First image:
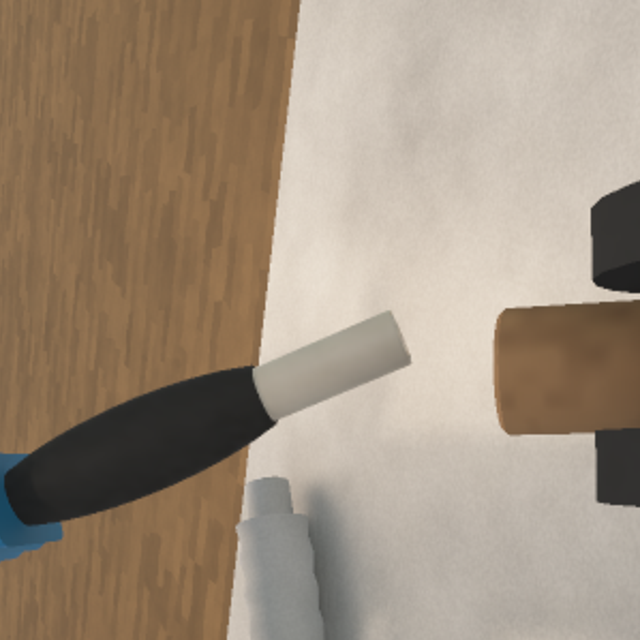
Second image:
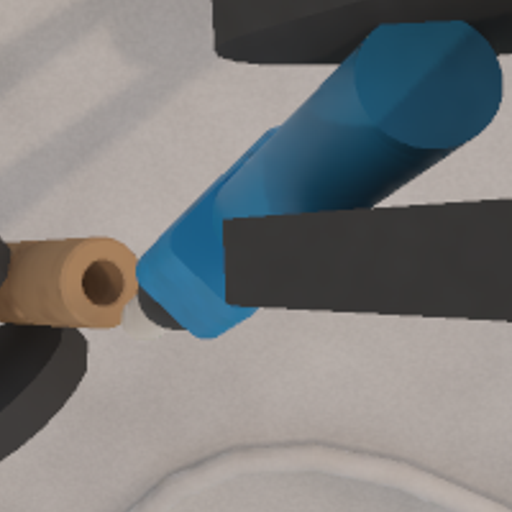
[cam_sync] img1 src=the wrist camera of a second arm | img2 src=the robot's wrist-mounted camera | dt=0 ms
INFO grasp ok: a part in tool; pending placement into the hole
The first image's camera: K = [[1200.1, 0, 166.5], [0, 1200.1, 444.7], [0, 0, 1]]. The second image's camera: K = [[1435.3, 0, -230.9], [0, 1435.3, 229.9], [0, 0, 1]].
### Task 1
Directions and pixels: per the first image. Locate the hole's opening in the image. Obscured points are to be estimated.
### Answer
(502,372)
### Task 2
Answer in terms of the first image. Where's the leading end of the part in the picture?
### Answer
(401,336)
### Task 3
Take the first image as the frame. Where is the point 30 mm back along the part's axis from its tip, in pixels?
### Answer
(46,487)
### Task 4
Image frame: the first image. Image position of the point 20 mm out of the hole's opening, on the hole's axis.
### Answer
(241,383)
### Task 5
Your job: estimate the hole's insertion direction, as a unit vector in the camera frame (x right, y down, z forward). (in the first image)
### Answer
[0.91, -0.02, -0.41]
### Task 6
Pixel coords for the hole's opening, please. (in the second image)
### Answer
(104,282)
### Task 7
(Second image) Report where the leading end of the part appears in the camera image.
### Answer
(143,319)
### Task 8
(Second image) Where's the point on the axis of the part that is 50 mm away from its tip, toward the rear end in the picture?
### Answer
(299,188)
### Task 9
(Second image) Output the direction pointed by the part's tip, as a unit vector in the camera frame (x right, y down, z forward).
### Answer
[0.07, 0.22, 0.97]
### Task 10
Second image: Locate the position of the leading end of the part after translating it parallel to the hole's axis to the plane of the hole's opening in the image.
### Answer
(108,317)
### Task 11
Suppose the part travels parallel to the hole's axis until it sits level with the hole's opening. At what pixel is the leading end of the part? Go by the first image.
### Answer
(497,331)
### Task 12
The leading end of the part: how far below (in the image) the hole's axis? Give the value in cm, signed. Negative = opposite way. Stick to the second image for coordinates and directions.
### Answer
0.3
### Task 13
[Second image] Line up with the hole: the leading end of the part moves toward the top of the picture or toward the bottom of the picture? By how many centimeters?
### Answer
Up, 0.3 cm
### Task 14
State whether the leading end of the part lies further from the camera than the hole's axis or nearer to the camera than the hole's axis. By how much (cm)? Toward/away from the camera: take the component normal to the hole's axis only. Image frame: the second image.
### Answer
0.0 cm
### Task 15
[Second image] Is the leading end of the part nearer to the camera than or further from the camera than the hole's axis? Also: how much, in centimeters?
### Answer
0.0 cm
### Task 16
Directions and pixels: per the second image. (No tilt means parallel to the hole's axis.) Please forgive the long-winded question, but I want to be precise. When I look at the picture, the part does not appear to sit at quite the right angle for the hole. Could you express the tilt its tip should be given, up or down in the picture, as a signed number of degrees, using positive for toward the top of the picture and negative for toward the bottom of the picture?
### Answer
+10°
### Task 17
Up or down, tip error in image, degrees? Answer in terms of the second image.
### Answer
Down 10°
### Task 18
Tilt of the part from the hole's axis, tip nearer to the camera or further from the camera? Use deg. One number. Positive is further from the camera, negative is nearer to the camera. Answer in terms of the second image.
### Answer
20
